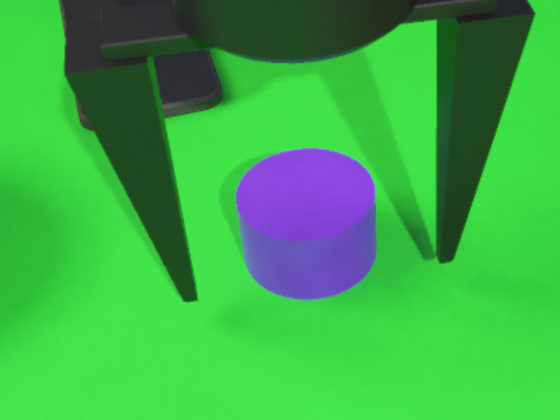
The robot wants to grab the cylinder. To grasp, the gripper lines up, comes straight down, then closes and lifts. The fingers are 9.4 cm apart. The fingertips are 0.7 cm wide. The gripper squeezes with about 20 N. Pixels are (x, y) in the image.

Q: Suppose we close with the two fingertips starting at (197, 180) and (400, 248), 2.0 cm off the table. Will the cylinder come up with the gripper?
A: Yes
